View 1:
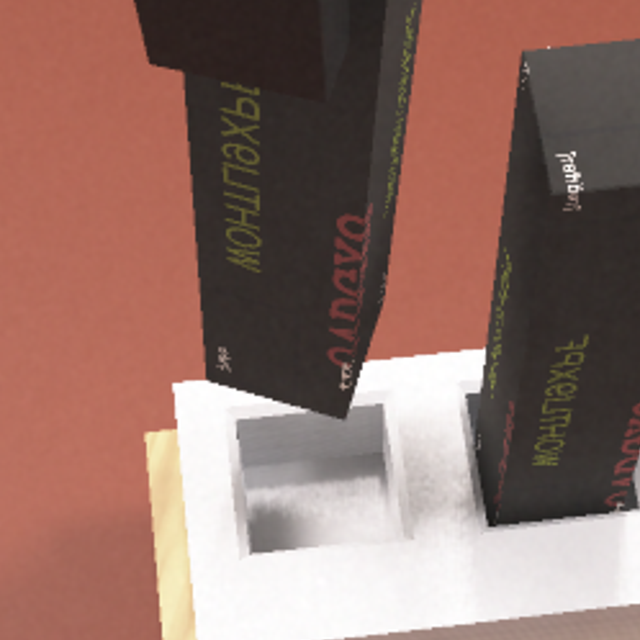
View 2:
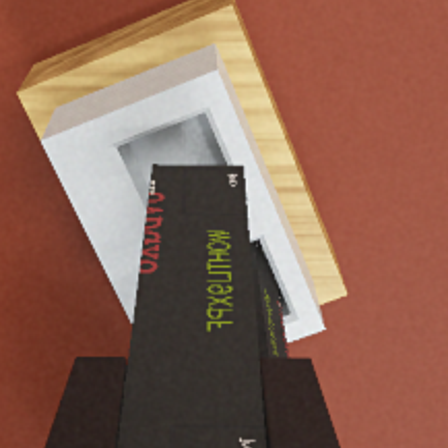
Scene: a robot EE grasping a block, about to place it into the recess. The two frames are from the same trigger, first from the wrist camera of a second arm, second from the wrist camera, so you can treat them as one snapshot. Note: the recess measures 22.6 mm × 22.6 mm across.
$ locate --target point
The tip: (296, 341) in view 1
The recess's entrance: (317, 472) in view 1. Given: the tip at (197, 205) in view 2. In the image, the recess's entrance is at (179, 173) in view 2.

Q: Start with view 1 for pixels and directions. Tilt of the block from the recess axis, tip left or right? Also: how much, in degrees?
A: left, 3.8 degrees
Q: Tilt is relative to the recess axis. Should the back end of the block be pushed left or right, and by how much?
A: Left, 3.8°
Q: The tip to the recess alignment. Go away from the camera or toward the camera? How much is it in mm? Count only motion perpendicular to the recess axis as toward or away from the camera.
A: toward, 5.2 mm
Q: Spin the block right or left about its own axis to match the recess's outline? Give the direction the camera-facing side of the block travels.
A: right
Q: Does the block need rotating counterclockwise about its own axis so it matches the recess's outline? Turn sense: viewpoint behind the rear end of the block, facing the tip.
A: yes
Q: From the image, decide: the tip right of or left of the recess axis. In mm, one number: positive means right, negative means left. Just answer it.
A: -1.4
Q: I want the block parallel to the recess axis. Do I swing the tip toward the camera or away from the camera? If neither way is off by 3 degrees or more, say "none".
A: none
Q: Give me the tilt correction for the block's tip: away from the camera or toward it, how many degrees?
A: Toward the camera, 2.1°
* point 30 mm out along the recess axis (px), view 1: (308, 358)
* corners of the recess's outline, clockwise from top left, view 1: (234, 414), (383, 398), (403, 532), (248, 550)
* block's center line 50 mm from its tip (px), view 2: (194, 347)
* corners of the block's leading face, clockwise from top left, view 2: (152, 163), (244, 164), (241, 244), (153, 244)
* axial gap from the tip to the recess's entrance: 26.1 mm
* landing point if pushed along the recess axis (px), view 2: (197, 161)
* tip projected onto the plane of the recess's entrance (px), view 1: (305, 442)
